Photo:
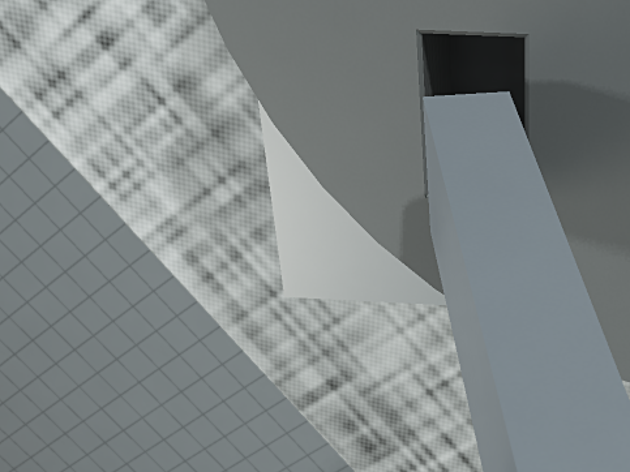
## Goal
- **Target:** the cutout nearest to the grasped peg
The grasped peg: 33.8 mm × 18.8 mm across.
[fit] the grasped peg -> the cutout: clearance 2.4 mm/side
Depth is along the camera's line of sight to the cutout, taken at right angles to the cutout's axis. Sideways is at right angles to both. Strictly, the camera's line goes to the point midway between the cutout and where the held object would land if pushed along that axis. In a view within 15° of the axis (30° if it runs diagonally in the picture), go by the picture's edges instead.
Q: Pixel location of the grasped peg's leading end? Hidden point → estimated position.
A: (467, 161)
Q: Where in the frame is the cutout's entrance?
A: (474, 119)
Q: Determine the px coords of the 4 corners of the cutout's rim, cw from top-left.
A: (420, 34), (524, 38), (524, 198), (428, 194)
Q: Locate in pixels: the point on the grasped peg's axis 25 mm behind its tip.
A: (484, 219)
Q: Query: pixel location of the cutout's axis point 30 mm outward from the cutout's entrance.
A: (454, 165)
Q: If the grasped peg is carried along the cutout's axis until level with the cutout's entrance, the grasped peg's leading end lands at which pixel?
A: (475, 141)
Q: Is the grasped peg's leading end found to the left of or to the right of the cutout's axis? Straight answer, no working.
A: right
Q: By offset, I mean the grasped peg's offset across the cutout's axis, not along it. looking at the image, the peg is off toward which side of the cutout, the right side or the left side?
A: the right side
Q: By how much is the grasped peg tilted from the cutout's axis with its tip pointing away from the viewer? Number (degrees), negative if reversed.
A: -1
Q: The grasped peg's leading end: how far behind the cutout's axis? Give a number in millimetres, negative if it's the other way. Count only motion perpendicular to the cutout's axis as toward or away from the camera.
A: 5
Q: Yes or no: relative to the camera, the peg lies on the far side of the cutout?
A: Yes
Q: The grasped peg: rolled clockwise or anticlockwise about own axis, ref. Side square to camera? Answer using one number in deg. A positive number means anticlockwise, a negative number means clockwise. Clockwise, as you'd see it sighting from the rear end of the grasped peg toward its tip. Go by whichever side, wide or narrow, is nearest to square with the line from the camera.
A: -13
